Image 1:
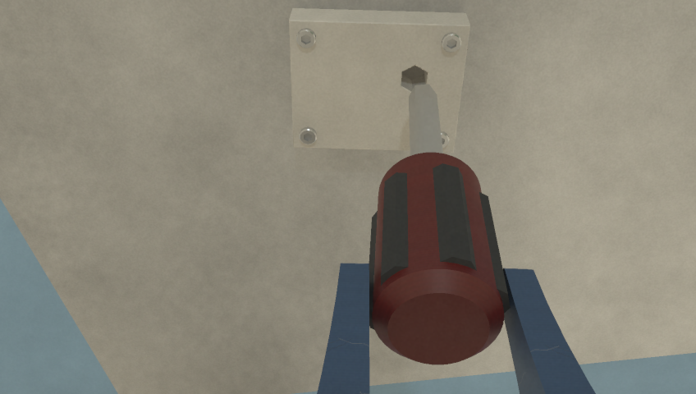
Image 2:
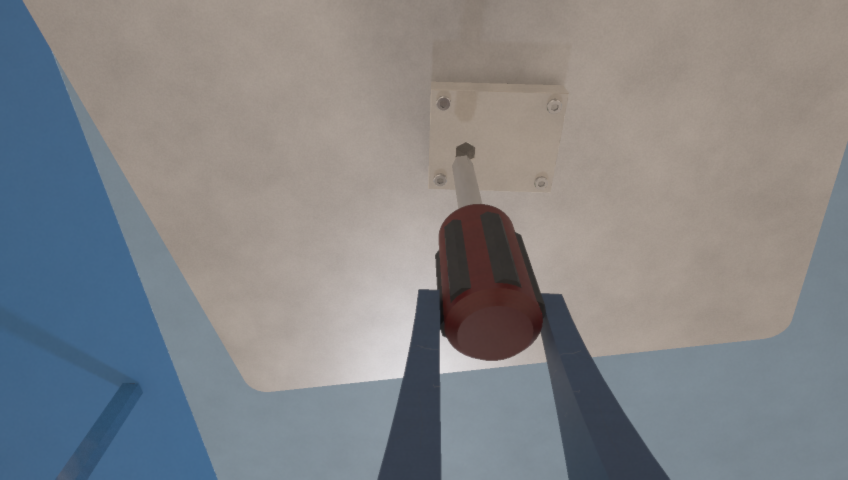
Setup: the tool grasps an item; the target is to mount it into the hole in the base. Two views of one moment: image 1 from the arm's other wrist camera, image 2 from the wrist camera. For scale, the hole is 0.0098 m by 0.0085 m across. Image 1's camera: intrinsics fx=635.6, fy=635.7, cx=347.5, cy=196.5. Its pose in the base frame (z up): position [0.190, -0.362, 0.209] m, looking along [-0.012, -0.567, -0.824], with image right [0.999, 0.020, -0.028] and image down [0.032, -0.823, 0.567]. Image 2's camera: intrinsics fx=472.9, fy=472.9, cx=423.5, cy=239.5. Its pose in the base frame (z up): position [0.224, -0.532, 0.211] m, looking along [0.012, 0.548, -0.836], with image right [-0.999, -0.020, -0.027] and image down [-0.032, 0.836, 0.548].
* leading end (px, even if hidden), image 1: [422, 95]
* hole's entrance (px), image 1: [414, 79]
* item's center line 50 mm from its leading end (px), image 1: [428, 180]
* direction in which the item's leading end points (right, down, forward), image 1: [0.07, -0.56, 0.82]
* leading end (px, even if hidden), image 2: [462, 164]
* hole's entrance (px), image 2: [465, 152]
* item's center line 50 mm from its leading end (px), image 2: [474, 225]
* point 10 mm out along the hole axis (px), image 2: [466, 161]
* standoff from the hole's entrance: 12.1 mm
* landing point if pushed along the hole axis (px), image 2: [461, 152]
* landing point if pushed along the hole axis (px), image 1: [420, 79]
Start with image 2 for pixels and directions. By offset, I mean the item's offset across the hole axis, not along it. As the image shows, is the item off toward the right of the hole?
No
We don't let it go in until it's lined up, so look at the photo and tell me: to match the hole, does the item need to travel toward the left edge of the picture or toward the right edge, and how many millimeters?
Toward the right edge, 1.9 mm
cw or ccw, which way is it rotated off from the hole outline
cw
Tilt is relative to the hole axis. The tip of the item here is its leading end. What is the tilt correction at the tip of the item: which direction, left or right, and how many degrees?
Right, 2°
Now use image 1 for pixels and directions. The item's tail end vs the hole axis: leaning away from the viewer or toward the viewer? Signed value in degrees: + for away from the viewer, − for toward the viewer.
-1
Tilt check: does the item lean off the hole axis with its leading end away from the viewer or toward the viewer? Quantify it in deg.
away, 1°
